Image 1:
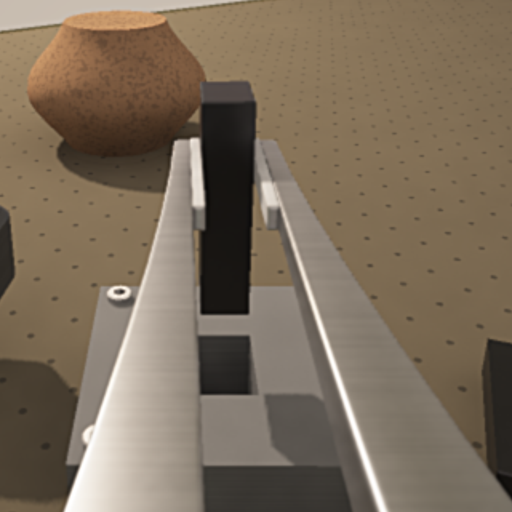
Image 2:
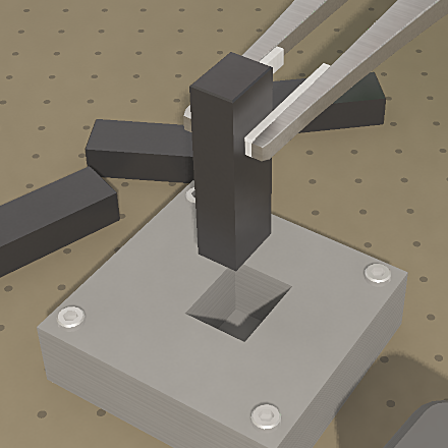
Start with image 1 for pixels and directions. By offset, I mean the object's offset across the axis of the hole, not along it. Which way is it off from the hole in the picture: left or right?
Right

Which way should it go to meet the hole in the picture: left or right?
Left
